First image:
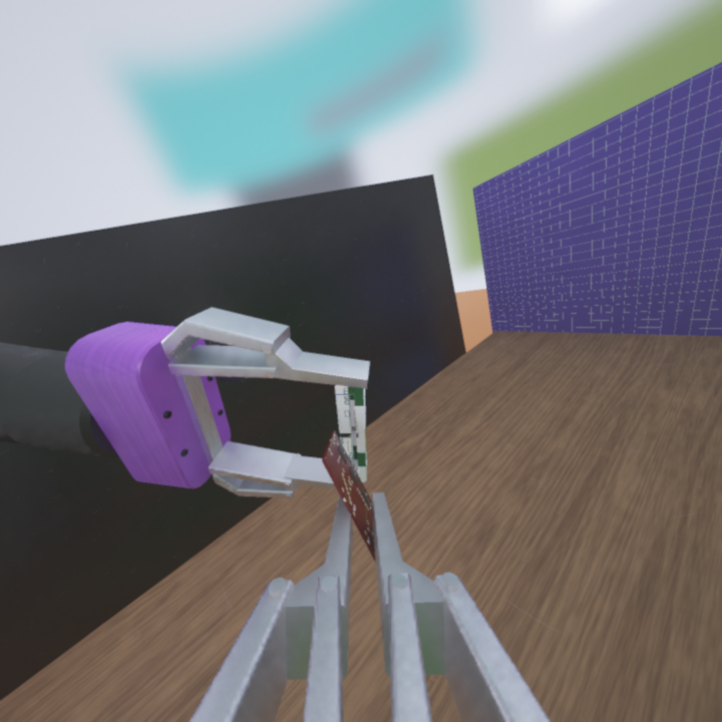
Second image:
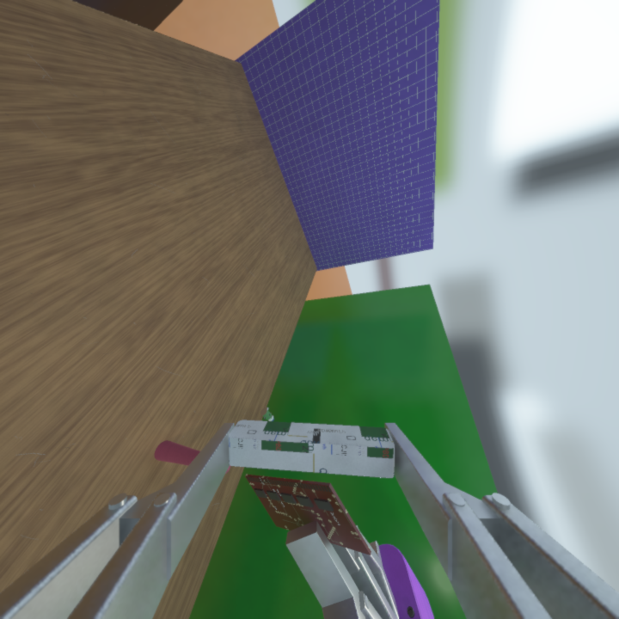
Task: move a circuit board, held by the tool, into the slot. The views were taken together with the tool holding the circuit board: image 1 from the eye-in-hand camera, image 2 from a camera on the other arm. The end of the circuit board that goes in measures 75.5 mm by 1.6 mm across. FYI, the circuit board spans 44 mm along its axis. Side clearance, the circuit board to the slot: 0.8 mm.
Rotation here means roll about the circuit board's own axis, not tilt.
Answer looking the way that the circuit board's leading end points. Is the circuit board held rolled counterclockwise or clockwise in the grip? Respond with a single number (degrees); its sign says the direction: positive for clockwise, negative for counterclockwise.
-26
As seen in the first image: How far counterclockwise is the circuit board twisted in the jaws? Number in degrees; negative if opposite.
26
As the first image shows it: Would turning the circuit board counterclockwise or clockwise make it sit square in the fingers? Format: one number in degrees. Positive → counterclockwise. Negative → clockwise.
-26
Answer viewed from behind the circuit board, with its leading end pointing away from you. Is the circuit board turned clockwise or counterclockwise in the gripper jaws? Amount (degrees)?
26 degrees counterclockwise
